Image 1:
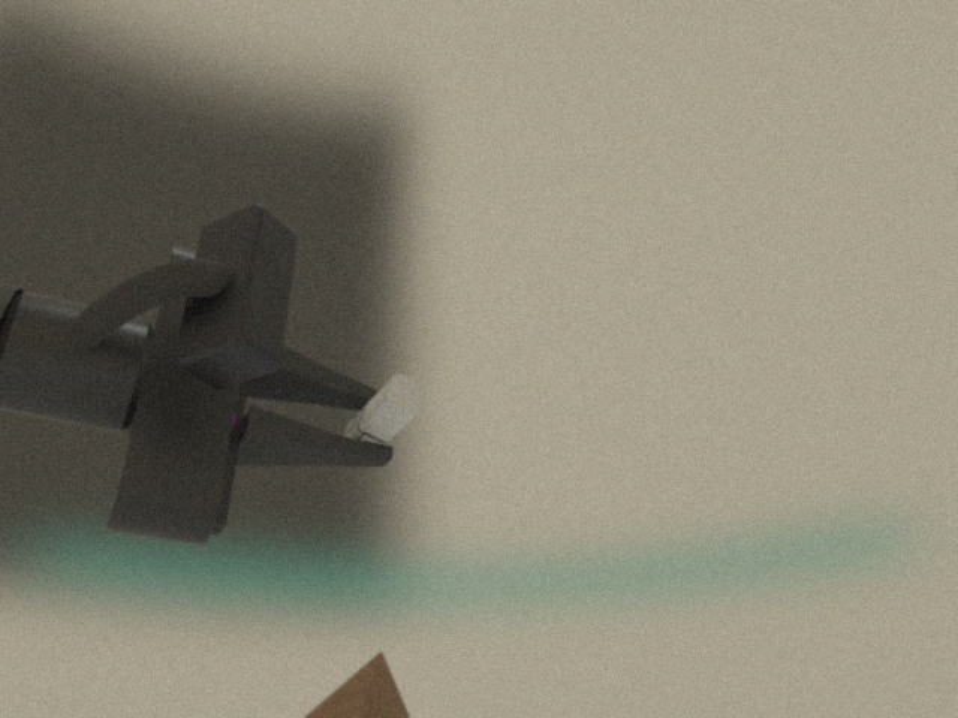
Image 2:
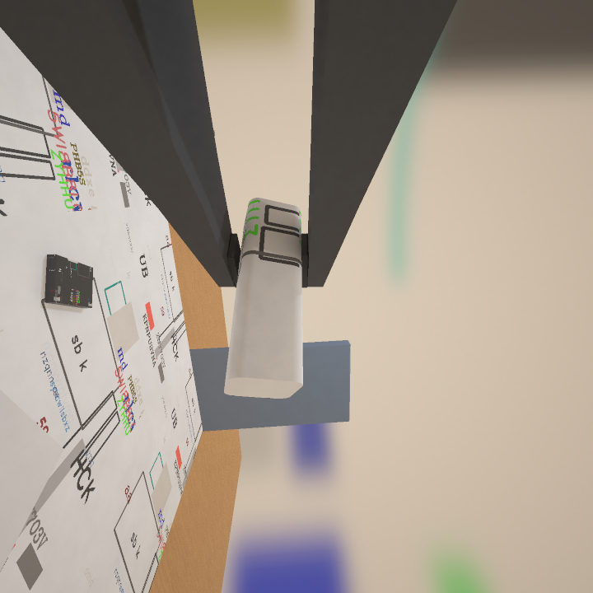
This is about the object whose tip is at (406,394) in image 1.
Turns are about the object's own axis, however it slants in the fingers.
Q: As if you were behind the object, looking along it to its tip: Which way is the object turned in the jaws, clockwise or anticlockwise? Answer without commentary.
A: Anticlockwise
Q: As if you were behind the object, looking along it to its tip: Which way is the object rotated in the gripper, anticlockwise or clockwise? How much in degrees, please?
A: 16° anticlockwise
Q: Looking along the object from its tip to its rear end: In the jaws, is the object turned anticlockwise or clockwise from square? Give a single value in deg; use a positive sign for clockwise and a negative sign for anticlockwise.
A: 16
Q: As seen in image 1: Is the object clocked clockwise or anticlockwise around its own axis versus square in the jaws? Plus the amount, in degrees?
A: 16° clockwise
